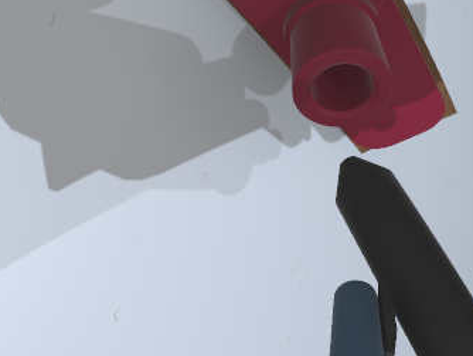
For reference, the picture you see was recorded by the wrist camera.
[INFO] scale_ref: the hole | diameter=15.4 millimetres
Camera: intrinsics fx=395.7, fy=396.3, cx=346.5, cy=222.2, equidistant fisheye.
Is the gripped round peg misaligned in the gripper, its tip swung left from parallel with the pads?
yes
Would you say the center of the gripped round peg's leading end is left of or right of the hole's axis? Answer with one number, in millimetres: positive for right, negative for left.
-1.5
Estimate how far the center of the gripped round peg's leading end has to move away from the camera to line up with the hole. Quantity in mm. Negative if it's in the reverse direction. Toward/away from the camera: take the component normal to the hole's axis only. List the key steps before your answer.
Tip at (349, 164), hole at (343, 92)
Gap along the axis ≈ 15.1 mm
Pushed straight in, it lands at (342, 120)
Its miss has a component of 28.0 px away from the camera
Scale that way ≈ 2.87 px/mm
Offset = 28.0 / 2.87 = 9.8 mm
Answer: -9.8
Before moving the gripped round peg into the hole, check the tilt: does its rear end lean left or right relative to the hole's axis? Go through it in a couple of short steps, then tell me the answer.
Tip at (349, 164)
30 mm back along its center line: (410, 266)
If it were straight, that would be at (367, 279)
The difference has a component of 44.4 px right
At about 4.95 px/mm, that's 44.4 / 4.95 = 9.0 mm
Its rear end leans asin(9.0 / 30) = 17° that way, so its tip points left
Answer: right
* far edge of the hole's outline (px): (346, 114)
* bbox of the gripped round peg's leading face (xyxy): [339, 156, 359, 171]
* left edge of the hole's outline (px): (312, 97)
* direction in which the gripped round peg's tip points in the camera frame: [-0.41, -0.76, 0.50]
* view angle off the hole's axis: 40°
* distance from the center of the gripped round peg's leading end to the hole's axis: 9.9 mm
